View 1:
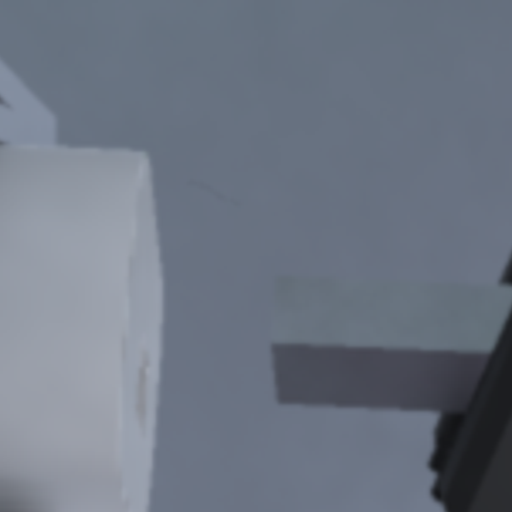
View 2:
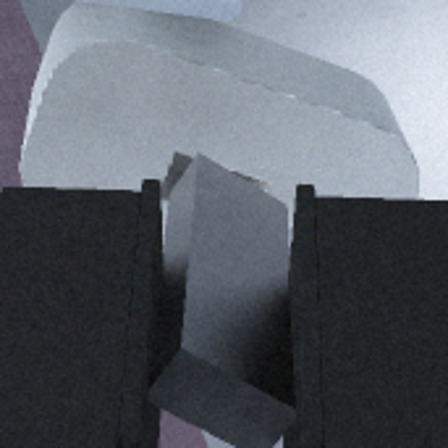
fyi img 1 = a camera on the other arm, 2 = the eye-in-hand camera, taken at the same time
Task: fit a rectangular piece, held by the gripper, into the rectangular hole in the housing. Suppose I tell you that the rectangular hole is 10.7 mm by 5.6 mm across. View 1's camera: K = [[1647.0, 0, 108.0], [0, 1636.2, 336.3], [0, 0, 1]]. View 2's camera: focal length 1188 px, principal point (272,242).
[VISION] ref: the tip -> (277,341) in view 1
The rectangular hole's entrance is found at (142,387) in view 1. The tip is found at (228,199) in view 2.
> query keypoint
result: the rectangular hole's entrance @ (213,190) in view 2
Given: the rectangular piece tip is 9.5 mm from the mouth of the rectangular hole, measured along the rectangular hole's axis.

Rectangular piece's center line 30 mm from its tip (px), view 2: (223,370)
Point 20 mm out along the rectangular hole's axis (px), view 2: (227,289)
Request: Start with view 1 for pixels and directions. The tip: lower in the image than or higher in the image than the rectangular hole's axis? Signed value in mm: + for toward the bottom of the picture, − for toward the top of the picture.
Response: -4
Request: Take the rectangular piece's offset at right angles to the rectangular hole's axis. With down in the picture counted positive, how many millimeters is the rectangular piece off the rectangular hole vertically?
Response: -4 mm
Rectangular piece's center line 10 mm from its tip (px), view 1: (416,348)
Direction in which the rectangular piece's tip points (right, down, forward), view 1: [-0.98, -0.05, 0.17]
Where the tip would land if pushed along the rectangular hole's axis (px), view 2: (221,157)
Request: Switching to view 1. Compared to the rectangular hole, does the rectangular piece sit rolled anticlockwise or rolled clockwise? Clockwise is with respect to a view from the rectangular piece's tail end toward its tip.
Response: Clockwise
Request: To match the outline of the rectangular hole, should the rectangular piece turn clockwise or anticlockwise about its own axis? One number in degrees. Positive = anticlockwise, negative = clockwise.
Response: 11.0
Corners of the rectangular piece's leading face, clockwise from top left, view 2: (198,152), (287,205), (257,244), (169,193)
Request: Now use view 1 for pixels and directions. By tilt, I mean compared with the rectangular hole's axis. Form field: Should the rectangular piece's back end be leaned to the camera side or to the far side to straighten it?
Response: The back end should be leaned 5.3° to the far side.
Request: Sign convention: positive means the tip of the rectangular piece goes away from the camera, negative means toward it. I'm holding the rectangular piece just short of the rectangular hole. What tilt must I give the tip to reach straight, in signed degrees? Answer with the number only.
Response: -5.3
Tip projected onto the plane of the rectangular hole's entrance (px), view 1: (146,333)
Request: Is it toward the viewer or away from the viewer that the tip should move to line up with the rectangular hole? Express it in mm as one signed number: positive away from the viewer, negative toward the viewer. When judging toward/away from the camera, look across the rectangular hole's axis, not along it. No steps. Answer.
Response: 0
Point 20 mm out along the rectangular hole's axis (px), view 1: (418,405)
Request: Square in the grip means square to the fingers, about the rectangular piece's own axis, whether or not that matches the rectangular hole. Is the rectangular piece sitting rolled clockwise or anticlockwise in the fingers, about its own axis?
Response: Clockwise
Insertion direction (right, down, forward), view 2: [-0.11, -0.49, 0.86]
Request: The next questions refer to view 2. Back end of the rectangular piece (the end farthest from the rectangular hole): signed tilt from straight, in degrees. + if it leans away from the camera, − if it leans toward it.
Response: -2.3°
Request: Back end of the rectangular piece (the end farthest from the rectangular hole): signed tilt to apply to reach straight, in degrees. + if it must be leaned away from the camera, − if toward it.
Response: 2.3°
